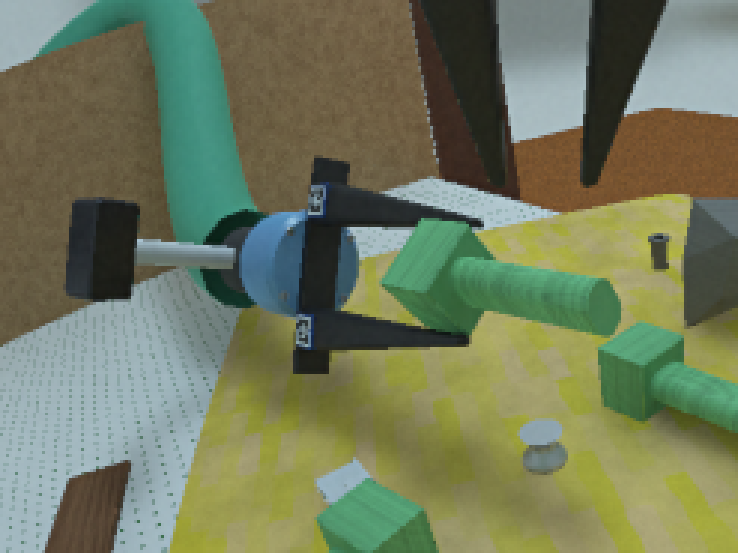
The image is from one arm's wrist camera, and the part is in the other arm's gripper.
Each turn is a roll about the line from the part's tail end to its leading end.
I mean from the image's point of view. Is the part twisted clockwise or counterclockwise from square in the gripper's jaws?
Clockwise

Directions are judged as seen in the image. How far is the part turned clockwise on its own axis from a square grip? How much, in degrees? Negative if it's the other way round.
31

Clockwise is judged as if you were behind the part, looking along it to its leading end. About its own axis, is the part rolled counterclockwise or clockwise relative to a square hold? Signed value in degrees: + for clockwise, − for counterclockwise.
-31
